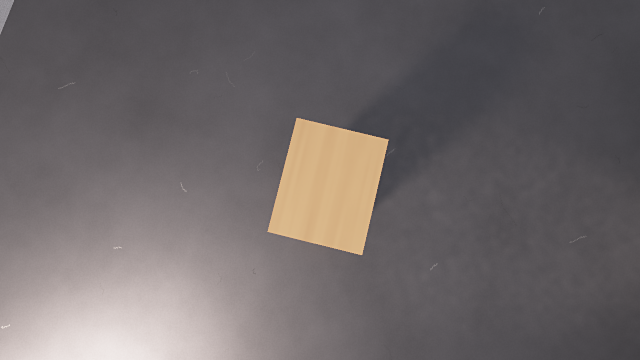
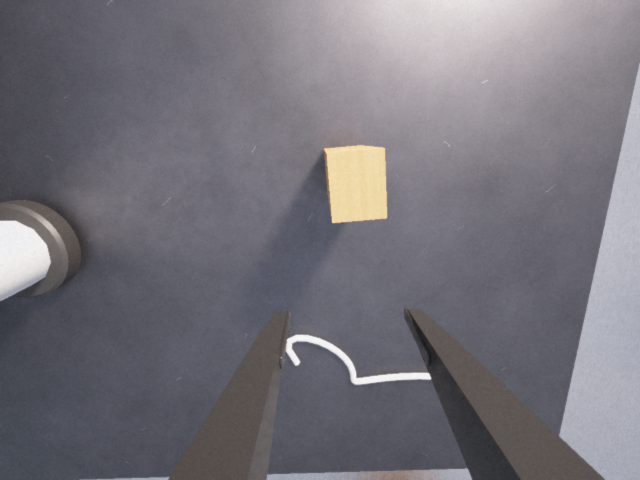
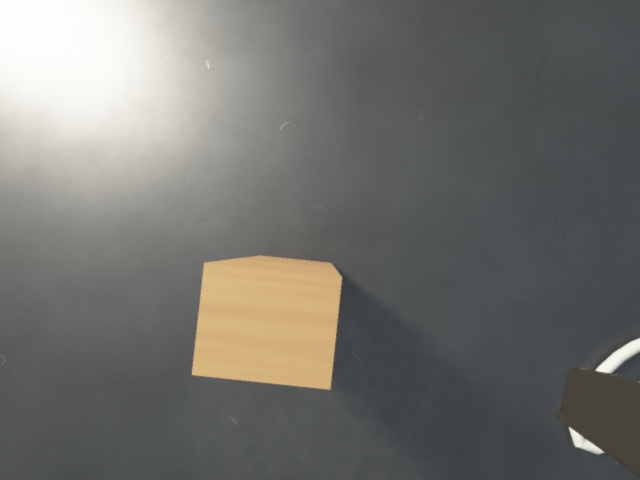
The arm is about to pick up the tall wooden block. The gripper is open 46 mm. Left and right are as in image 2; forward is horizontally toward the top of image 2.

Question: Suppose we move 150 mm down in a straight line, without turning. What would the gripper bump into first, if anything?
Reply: Nothing
